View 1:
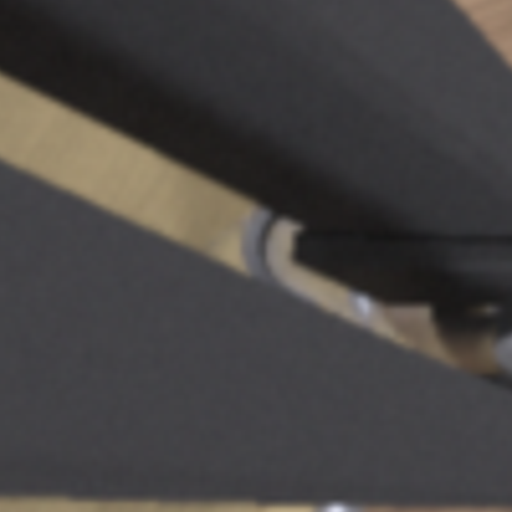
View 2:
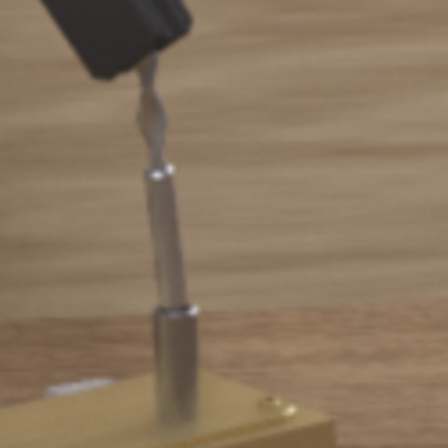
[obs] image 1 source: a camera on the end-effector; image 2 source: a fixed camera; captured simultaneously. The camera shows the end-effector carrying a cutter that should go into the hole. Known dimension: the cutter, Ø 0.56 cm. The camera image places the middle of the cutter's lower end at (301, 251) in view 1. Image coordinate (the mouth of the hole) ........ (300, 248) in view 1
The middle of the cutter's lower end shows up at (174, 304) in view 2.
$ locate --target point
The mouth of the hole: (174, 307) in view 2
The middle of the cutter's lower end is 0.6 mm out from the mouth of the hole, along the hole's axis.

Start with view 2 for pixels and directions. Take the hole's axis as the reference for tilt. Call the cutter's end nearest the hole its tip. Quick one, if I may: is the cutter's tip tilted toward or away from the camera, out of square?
Away
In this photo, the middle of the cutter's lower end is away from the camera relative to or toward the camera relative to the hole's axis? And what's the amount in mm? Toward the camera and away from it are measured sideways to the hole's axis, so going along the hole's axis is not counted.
Toward, 0.2 mm
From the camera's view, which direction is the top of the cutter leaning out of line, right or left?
Left
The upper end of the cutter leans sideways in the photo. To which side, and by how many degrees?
Left, 5.1°
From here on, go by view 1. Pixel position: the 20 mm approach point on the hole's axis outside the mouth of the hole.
(362, 208)
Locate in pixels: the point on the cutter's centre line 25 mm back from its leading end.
(377, 285)
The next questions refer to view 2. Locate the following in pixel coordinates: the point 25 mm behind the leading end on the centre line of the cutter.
(159, 187)
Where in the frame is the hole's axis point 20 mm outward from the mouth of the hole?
(172, 206)
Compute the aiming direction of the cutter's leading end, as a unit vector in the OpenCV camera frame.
[0.14, 0.89, 0.43]
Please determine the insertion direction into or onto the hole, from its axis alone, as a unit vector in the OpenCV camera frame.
[0.04, 0.97, 0.24]
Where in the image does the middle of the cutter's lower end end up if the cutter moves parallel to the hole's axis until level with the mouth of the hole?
(174, 308)
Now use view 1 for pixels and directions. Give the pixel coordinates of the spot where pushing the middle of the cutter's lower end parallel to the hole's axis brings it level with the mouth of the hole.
(300, 252)
